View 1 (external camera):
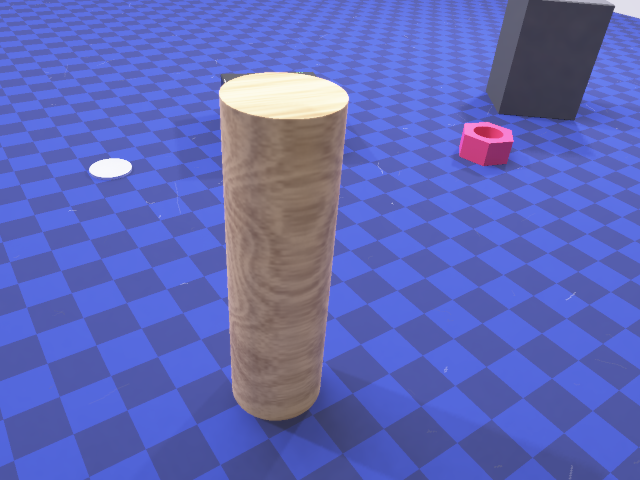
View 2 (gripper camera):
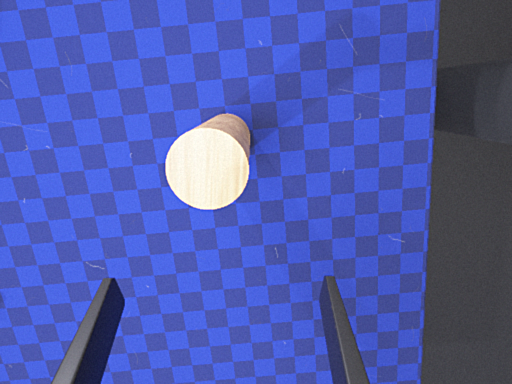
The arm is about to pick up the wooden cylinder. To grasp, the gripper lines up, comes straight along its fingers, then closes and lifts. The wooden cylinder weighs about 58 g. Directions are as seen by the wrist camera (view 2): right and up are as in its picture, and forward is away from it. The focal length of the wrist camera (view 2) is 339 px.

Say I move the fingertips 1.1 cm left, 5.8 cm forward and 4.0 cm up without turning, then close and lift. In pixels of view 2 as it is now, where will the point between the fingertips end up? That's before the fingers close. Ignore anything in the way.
[210, 171]

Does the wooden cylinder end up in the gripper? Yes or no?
Yes

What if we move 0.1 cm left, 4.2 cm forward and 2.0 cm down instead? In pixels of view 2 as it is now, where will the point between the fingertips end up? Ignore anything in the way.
[228, 306]

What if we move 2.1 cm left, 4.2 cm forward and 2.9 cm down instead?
[183, 326]

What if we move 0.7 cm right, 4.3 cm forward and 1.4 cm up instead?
[246, 228]

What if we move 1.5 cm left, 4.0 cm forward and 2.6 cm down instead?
[196, 321]

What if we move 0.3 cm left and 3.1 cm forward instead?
[221, 266]

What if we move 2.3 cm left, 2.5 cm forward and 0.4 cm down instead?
[168, 280]

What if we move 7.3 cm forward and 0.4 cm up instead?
[235, 241]
